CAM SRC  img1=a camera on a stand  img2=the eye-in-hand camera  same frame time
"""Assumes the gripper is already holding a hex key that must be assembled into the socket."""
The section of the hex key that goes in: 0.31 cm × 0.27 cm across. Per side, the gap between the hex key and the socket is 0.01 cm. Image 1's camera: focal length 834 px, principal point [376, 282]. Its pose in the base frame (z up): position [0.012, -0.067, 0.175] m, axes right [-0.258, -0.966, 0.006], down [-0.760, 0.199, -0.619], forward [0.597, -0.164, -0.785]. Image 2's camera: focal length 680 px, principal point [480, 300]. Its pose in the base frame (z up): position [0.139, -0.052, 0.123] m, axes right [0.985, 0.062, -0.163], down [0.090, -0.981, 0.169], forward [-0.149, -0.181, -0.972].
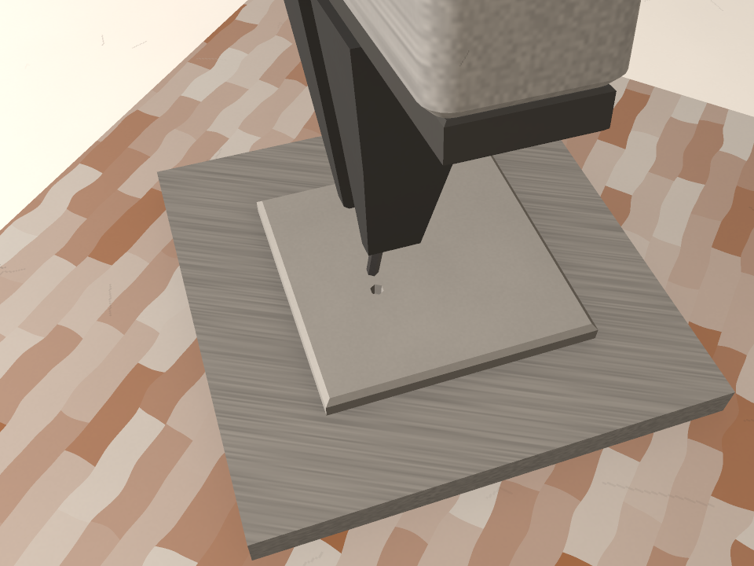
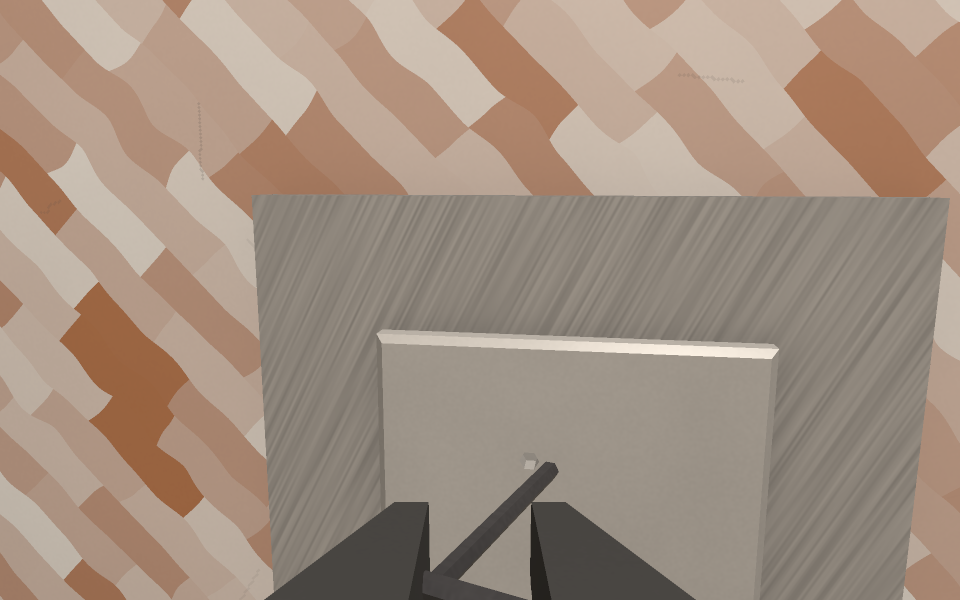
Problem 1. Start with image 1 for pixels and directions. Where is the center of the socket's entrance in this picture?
[376, 289]
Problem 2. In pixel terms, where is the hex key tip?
[372, 270]
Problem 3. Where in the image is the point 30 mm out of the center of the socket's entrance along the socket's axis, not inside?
[377, 204]
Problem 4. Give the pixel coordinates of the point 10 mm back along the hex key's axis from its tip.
[375, 254]
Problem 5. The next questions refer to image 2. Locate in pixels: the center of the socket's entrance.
[529, 461]
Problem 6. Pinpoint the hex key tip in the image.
[550, 469]
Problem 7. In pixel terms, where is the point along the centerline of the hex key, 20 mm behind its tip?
[500, 520]
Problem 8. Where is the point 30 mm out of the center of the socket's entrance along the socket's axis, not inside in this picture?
[507, 554]
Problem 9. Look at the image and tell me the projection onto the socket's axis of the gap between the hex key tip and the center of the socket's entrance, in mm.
2.7
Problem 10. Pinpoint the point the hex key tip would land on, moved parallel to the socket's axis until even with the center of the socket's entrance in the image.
[551, 463]
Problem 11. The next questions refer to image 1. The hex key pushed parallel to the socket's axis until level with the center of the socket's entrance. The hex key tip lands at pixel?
[372, 277]
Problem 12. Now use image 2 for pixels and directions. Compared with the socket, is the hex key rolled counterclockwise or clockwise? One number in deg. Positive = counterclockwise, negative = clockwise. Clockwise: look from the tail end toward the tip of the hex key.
0
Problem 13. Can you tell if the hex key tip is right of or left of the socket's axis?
Right
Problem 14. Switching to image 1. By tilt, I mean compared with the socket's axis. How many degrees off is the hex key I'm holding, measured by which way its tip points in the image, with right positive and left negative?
-4°
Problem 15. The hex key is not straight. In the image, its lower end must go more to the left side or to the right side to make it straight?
right
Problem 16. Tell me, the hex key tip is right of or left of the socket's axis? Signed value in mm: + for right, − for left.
-1.1
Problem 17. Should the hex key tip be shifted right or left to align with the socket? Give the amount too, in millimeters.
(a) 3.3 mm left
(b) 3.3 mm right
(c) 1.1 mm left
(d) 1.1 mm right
d
